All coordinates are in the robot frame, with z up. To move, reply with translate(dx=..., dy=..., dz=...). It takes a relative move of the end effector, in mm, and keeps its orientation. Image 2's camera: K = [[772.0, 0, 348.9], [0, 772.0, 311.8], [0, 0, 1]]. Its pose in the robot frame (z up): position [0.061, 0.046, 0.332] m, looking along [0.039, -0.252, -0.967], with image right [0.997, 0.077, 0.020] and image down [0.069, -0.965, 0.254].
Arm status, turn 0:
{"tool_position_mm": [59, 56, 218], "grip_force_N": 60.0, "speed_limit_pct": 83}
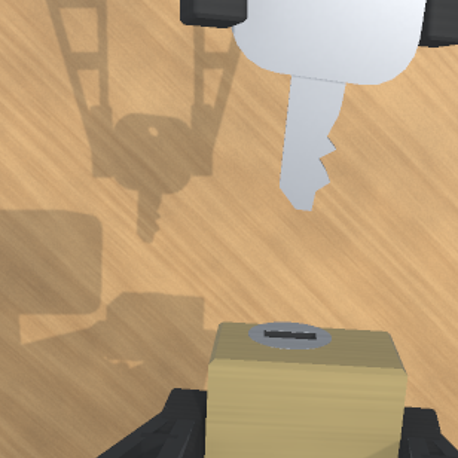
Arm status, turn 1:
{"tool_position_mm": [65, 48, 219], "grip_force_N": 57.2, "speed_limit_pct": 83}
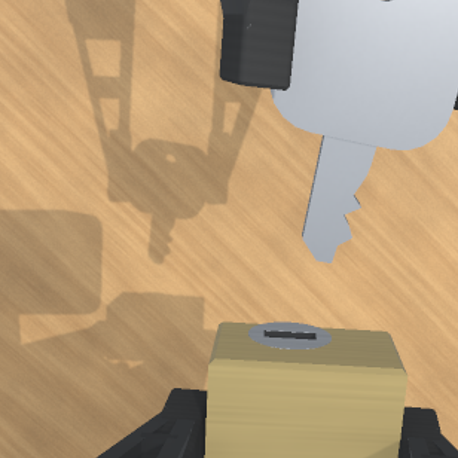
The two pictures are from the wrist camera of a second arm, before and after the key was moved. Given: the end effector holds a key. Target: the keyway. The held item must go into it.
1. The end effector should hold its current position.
translate(dx=0, dy=0, dz=0)
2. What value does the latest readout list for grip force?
57.2 N
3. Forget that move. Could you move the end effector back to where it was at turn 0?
translate(dx=-6, dy=8, dz=-1)
